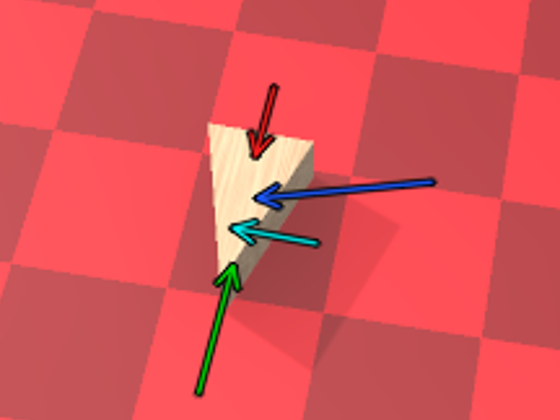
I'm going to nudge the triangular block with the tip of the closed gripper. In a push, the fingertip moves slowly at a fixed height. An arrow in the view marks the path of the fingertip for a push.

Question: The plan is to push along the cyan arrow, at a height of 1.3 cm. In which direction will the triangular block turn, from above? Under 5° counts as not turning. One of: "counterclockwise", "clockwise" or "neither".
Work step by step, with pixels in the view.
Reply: The push goes from (316, 243) to (233, 228).
In the view, it goes mostly left.
The center of mass is at (249, 197).
The push's line passes below the center of mass.
Pushing left, below the center of mass, turns it clockwise.
Answer: clockwise
